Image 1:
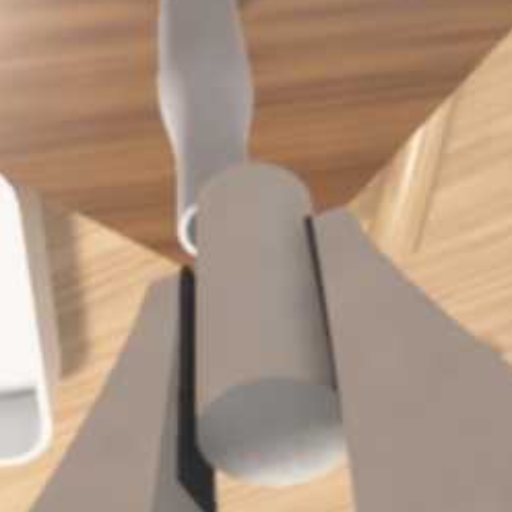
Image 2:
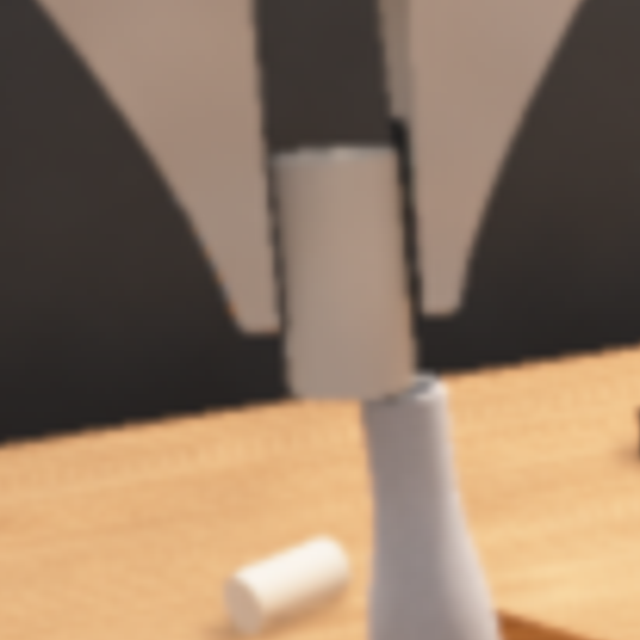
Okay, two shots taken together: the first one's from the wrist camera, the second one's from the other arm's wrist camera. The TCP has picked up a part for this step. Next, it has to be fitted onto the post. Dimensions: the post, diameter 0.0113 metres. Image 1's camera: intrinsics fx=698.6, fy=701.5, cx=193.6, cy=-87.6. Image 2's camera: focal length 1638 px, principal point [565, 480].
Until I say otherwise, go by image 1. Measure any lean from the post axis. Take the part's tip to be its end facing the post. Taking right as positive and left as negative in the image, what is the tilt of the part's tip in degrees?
2°
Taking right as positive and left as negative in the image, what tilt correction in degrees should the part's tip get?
-2°
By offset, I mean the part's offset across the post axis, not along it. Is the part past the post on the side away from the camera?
No
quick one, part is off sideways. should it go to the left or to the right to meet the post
to the left
